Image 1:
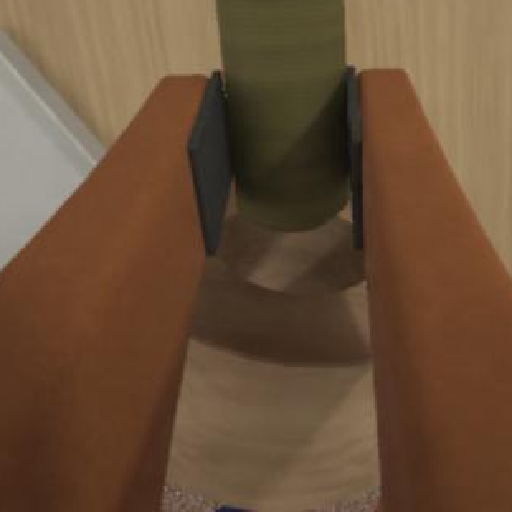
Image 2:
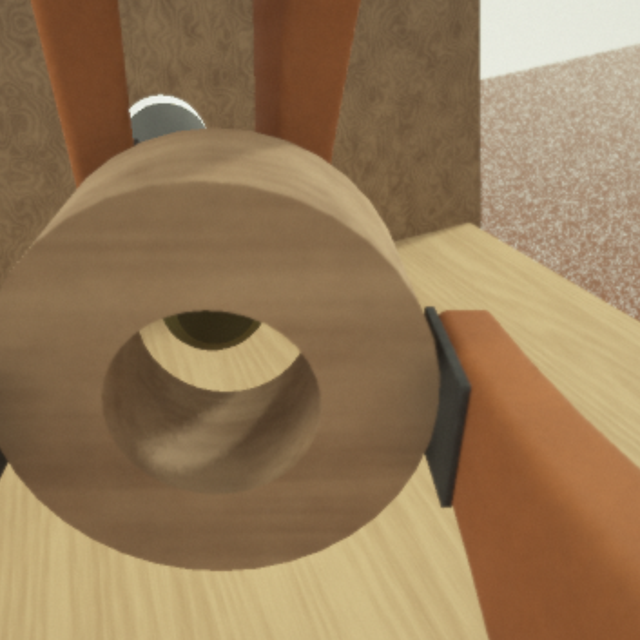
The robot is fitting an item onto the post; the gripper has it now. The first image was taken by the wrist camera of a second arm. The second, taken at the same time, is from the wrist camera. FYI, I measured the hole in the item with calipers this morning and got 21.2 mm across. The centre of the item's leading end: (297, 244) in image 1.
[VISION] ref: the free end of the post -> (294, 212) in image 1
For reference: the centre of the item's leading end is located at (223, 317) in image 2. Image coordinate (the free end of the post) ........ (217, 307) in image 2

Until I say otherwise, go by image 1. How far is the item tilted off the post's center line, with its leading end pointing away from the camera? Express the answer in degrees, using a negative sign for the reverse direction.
-1
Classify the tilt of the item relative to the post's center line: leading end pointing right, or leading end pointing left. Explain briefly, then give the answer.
Leading end at (297, 244)
20 mm back along its center line: (277, 366)
If it were straight, that would be at (305, 368)
The difference has a component of 27.8 px left
At about 7.17 px/mm, that's 27.8 / 7.17 = 3.9 mm
Its back end leans asin(3.9 / 20) = 11° that way, so its leading end points right
=> right
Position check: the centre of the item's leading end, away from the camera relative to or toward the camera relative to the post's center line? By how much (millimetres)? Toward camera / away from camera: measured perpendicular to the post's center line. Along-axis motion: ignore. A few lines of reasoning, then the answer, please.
Image 1: leading end at (297, 244), post at (294, 212)
Image 2: leading end at (223, 317), post at (217, 307)
Let g be the gap along the axis, d the offset away from image 1's camera, and s the offset to the right in image 1
s ≈ 0.2 mm
In image 1 it looks 4.2 mm out along the axis: 0.88 g - 0.47 d = 4.2
In image 2 it looks 1.4 mm out along the axis: 0.42 g + 0.86 d + 0.29 s = 1.4
Solving: g = 4.4 mm, d = -0.6 mm
=> 0.6 mm toward
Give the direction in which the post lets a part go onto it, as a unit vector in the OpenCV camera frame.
[-0.02, -0.93, -0.36]
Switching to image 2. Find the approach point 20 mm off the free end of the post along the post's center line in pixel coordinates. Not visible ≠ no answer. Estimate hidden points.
(243, 386)
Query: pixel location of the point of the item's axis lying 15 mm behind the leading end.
(215, 380)
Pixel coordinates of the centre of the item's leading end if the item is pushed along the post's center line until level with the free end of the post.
(218, 302)
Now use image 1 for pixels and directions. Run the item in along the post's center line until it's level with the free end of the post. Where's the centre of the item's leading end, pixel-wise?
(296, 214)
